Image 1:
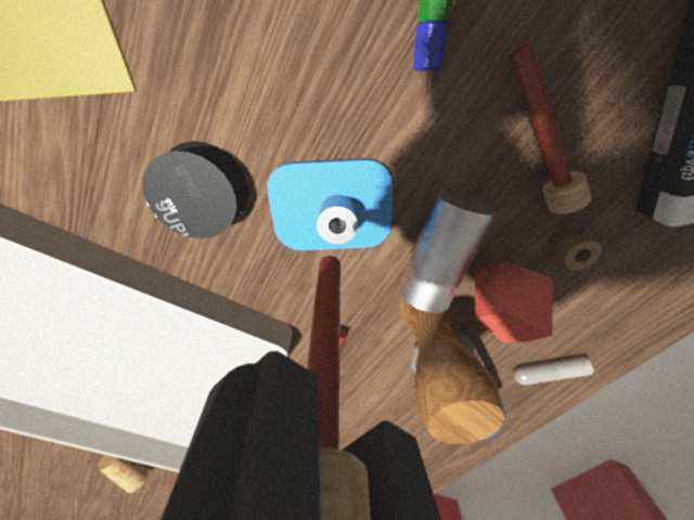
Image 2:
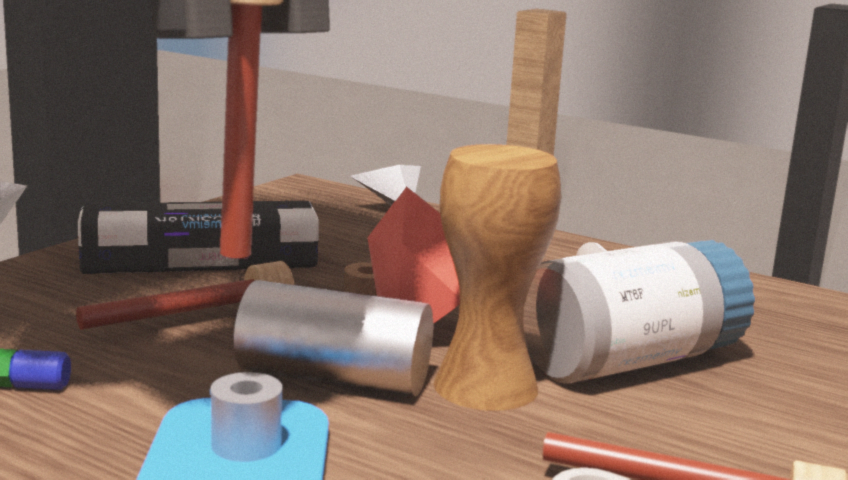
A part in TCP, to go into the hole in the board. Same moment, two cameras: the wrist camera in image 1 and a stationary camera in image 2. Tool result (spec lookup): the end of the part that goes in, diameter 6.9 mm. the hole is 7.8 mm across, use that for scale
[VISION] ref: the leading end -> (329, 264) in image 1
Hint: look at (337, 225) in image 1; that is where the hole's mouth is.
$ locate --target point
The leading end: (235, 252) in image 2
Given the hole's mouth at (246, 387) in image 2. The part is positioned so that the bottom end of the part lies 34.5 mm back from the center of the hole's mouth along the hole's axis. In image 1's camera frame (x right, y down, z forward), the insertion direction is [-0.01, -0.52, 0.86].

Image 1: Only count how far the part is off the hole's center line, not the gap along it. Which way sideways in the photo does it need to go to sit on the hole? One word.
right

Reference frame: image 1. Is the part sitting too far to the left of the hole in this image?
Yes

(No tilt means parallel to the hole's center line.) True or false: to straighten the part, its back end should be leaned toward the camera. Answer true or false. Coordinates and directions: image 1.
true

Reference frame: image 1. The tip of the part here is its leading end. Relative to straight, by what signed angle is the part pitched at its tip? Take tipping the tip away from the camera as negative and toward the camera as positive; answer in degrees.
+2°

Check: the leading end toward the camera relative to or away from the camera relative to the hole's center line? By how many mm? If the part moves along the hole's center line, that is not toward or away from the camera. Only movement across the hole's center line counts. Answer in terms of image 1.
toward, 2 mm

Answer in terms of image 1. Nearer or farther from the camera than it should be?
nearer
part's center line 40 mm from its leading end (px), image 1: (322, 375)
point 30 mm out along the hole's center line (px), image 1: (335, 263)
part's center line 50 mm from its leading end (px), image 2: (244, 32)
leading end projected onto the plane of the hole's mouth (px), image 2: (235, 390)
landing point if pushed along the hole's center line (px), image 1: (333, 220)
